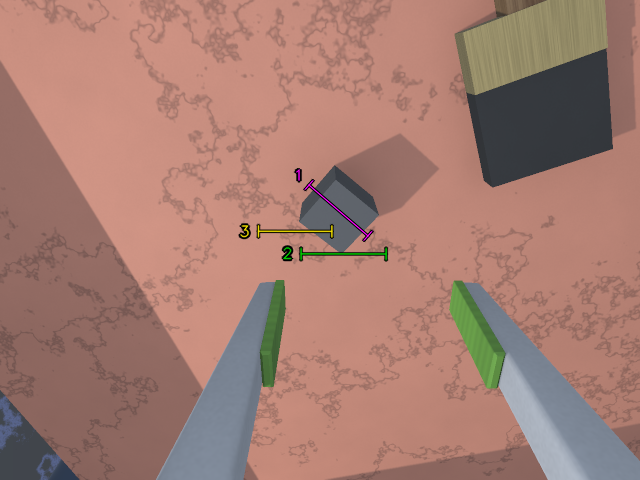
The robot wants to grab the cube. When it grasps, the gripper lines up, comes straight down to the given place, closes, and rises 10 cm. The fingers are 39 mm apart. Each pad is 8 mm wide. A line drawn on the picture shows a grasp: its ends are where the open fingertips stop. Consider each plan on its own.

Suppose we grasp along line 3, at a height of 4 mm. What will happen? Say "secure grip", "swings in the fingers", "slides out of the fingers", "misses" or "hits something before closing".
hits something before closing

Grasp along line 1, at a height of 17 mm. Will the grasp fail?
No

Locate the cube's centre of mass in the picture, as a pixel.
[338, 208]
